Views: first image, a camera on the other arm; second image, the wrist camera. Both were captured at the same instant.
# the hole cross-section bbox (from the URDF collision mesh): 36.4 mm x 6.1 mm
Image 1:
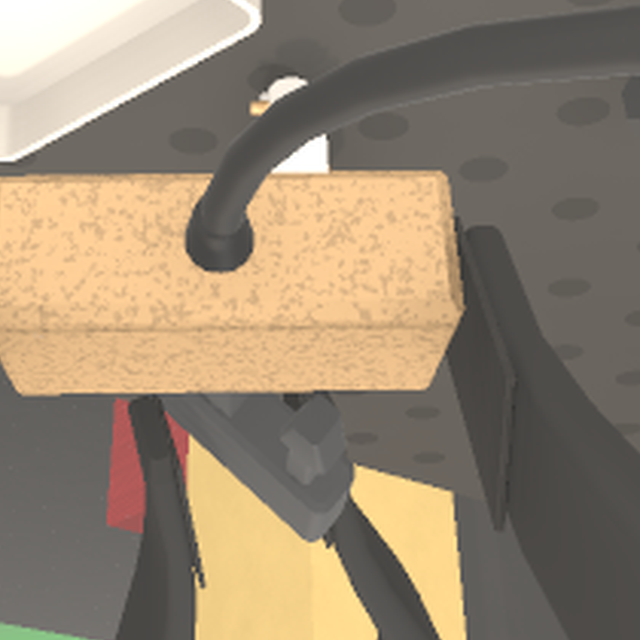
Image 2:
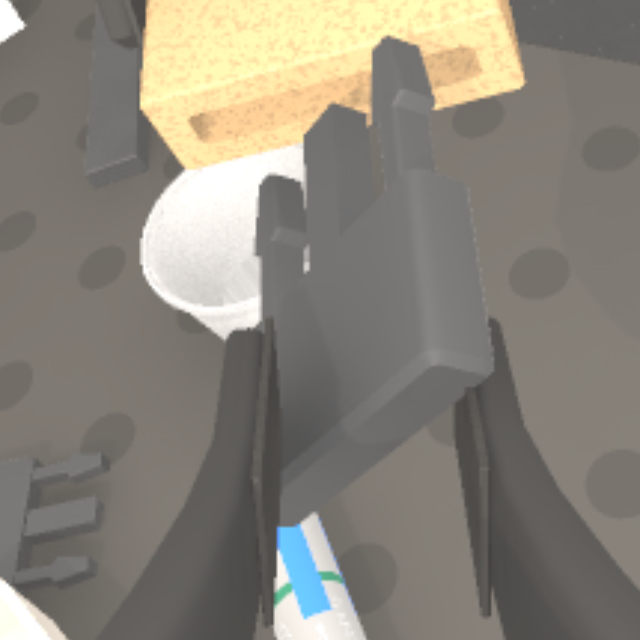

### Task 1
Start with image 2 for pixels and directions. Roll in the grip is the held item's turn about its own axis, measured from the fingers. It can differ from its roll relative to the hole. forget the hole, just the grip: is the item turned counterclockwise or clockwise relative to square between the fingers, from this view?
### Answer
clockwise

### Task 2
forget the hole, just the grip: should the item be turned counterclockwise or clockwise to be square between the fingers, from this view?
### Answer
counterclockwise

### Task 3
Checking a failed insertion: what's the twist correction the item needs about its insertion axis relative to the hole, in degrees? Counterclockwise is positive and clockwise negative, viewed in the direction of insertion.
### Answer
-42.2°
